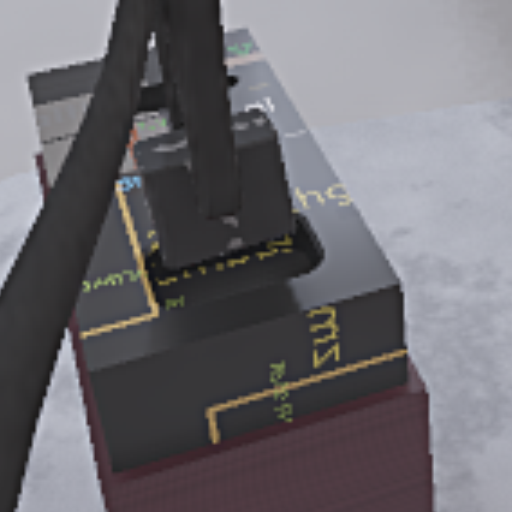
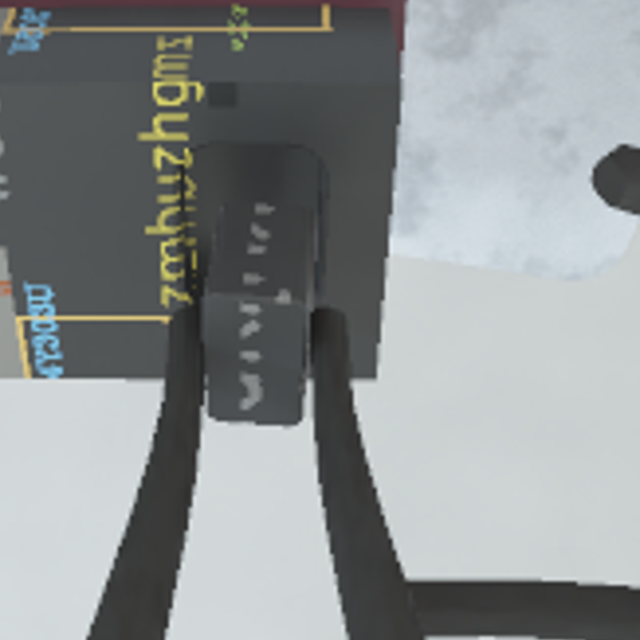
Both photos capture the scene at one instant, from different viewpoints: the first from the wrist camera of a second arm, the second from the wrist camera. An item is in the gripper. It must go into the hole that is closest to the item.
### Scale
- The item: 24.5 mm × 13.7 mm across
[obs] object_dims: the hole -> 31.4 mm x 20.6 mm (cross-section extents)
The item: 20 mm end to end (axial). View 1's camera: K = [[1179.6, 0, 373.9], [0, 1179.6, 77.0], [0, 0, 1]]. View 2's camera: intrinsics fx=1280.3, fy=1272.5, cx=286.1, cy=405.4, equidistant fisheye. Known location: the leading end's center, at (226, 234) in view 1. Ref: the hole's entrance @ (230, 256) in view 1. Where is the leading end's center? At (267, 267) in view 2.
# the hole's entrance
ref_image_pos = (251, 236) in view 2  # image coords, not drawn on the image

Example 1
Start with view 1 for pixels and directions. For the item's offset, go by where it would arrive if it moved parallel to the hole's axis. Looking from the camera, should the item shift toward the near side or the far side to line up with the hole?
Far side
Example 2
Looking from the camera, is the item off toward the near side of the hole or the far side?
Near side
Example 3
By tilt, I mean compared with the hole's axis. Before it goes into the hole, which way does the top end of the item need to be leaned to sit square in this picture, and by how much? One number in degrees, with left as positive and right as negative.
-3.7°
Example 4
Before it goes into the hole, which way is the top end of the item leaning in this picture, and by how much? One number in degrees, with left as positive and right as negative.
3.7°
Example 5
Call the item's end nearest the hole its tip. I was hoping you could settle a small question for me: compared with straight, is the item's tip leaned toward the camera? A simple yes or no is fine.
Yes
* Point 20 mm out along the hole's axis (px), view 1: (216, 167)
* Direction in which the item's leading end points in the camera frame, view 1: [0.15, 0.89, 0.42]
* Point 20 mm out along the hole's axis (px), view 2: (249, 323)
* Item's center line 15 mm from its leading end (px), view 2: (257, 339)
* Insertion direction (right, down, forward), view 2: [-0.01, -0.70, 0.72]
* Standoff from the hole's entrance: 6.9 mm
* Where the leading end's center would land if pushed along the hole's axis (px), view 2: (267, 239)
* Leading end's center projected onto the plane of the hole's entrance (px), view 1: (231, 264)
